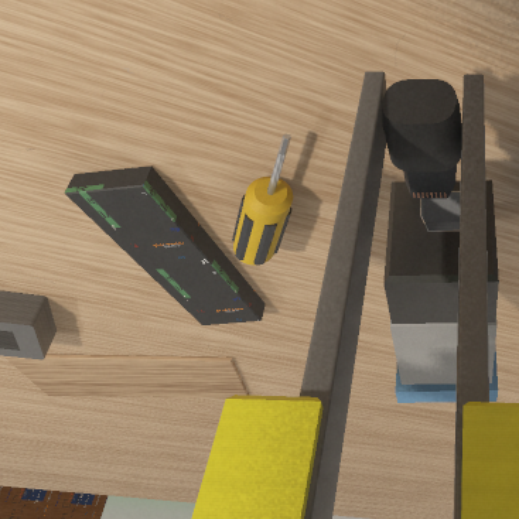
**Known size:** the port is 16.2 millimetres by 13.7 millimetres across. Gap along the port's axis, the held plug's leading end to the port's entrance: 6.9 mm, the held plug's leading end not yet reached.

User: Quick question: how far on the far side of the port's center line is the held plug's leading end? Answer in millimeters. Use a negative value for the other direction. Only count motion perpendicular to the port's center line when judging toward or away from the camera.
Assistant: 7

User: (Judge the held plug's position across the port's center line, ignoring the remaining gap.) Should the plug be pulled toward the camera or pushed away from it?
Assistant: pulled

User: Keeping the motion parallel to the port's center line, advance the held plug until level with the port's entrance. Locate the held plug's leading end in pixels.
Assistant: x=431, y=193

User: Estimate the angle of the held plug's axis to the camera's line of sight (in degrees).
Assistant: 32

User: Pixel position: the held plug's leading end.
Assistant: x=431, y=180

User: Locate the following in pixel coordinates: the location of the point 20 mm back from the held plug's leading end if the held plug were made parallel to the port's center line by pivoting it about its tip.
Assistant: x=428, y=138

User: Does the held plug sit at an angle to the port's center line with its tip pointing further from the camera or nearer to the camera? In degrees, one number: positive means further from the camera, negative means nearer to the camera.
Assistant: 4

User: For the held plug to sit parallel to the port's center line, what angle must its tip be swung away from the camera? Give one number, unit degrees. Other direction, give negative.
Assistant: -4

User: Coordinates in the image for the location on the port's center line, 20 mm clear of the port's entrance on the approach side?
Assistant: x=446, y=171

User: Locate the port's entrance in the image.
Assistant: x=447, y=210

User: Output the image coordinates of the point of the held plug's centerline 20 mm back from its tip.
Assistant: x=425, y=142
